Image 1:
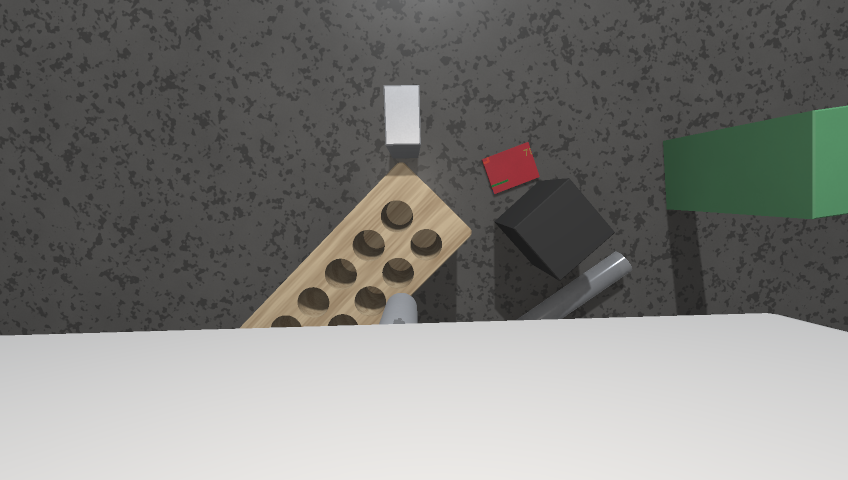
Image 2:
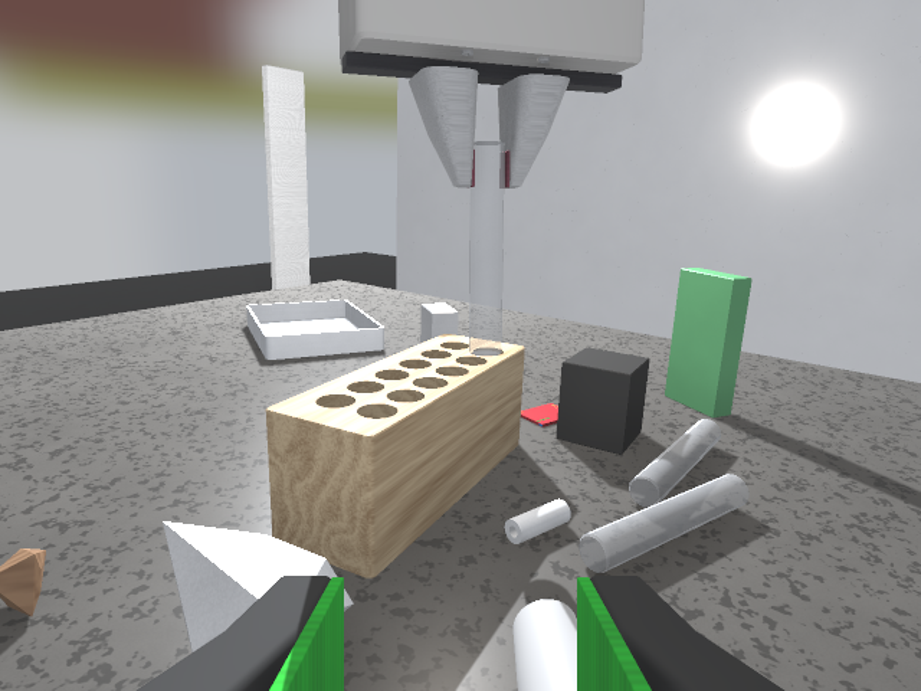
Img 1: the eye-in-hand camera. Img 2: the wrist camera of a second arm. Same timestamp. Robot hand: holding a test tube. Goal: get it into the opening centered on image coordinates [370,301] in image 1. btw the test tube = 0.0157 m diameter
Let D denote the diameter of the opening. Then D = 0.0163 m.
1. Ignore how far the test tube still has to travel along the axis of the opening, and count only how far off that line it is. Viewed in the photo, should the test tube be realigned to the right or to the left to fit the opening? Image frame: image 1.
Left

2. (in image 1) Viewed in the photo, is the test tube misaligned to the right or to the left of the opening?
Right

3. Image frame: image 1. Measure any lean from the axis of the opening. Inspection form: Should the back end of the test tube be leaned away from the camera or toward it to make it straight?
The back end should be leaned 5° away from the camera.

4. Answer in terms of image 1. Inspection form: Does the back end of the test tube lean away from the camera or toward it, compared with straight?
The back end leans 5° toward the camera.
